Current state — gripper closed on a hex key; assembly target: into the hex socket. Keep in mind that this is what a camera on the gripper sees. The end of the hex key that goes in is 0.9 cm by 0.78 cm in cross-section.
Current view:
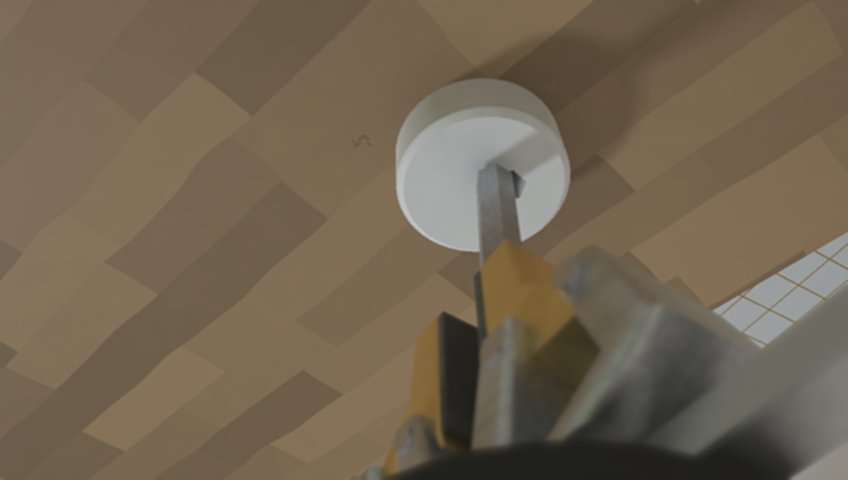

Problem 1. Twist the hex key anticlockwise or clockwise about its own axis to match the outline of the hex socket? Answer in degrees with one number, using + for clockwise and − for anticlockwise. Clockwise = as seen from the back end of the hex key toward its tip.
+11
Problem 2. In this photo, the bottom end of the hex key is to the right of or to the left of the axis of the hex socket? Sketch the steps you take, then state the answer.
Tip at (494, 179), hex socket at (506, 186)
Gap along the axis ≈ 1.5 mm
Pushed straight in, it lands at (493, 175)
Its miss has a component of 10.9 px to the left
Scale that way ≈ 4.28 px/mm
Offset = 10.9 / 4.28 = 2.5 mm
Final answer: left
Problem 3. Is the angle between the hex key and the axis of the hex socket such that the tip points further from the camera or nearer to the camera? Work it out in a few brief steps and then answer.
If it were straight, the hex key would be seen about 35° from end-on
It's seen about 27° from end-on
Its back end leans 35 - 27 = 8° nearer to the camera, so its tip points further from the camera
Final answer: further
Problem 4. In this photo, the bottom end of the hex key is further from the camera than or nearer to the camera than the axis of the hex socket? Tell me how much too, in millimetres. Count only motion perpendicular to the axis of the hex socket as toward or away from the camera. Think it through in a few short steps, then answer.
Tip at (494, 179), hex socket at (506, 186)
Gap along the axis ≈ 1.5 mm
Pushed straight in, it lands at (493, 175)
Its miss has a component of 13.5 px nearer to the camera
Scale that way ≈ 3.48 px/mm
Offset = 13.5 / 3.48 = 3.9 mm
Final answer: nearer, 3.9 mm
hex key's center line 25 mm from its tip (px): (499, 235)
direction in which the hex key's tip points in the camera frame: [0.04, -0.53, 0.85]
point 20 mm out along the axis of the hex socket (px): (518, 239)
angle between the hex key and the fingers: 5°
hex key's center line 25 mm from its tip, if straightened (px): (507, 247)
